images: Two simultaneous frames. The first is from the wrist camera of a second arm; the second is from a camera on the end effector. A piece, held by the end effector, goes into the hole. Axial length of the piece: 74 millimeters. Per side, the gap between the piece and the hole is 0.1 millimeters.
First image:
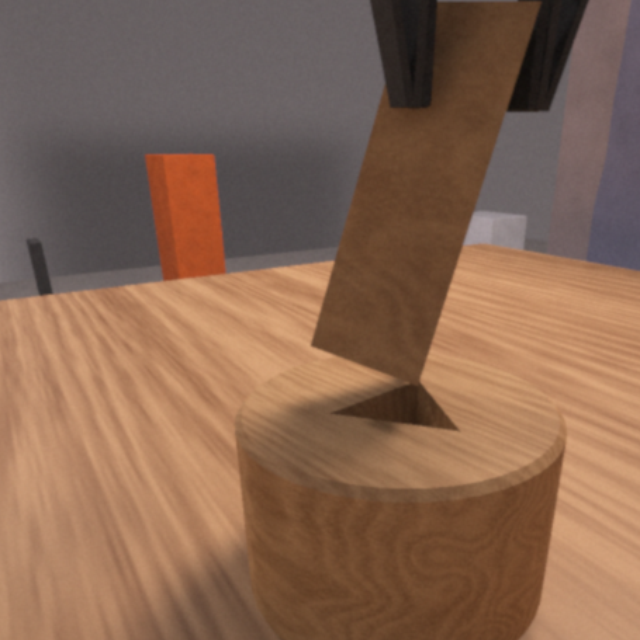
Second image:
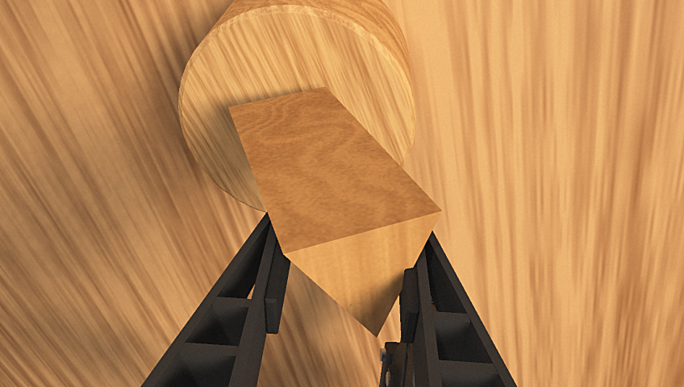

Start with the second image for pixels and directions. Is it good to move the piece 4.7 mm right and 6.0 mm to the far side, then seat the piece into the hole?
Not yet. Swing the piece's back end 18 degrees left and 13 degrees to the far side, pivoting on its tip. Turn it 16 degrees counterclockwise, as seen from its back end. Then make that move, and push it straight in.
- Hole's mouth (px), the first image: x=402, y=406
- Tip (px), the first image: x=379, y=366
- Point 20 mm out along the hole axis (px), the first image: x=404, y=319
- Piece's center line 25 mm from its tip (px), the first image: x=412, y=258
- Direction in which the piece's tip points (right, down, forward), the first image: [-0.29, 0.94, 0.16]
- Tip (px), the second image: x=282, y=123
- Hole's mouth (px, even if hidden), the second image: x=296, y=133
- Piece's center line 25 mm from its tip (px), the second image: x=303, y=158
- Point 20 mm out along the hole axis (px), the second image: x=287, y=168
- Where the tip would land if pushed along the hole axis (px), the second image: x=286, y=111
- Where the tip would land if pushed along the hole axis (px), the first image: x=378, y=396
